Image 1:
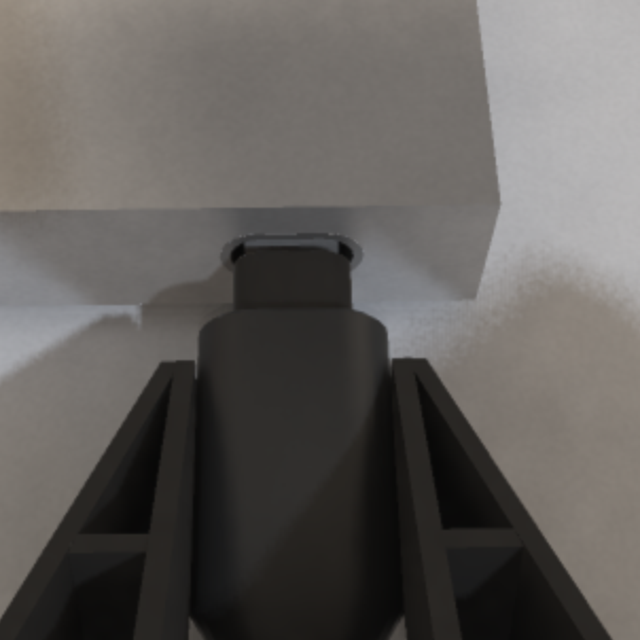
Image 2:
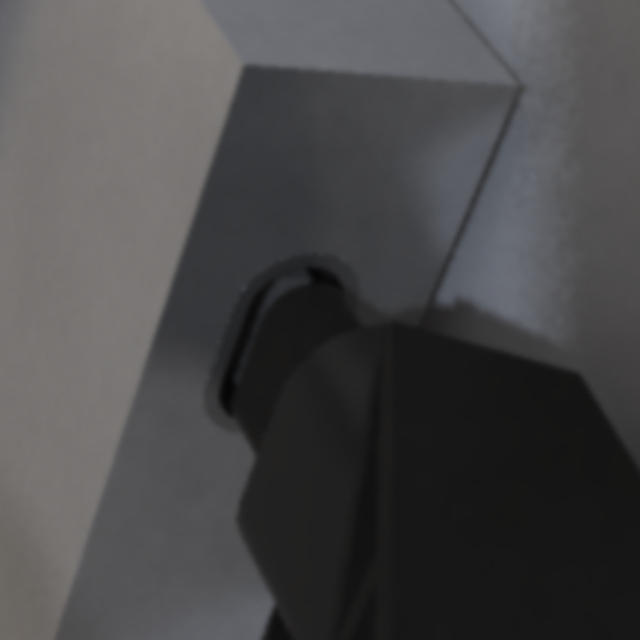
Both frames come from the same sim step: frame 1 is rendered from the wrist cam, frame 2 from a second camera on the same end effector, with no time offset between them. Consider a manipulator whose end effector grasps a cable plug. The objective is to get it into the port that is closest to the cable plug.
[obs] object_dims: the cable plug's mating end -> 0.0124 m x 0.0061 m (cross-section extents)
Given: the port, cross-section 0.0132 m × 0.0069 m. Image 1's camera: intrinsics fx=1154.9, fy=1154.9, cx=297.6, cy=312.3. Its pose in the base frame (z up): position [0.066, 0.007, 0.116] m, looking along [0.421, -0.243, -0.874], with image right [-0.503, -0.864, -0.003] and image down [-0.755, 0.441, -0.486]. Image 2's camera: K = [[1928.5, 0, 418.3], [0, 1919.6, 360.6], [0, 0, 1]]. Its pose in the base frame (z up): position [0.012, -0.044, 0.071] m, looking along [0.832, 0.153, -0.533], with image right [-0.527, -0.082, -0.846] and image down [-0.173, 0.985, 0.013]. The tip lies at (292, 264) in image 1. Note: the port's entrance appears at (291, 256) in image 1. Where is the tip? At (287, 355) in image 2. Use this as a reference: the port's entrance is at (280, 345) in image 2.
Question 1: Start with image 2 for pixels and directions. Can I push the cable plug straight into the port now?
Yes. It's lined up and straight, so slide it straight in.
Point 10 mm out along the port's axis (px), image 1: (292, 339)
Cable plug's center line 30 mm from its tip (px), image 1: (295, 539)
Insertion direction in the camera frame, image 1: [-0.01, -0.87, 0.49]
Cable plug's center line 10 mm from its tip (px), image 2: (348, 457)
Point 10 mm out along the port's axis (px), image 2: (340, 446)
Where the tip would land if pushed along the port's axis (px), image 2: (281, 345)
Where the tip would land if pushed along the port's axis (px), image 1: (292, 256)
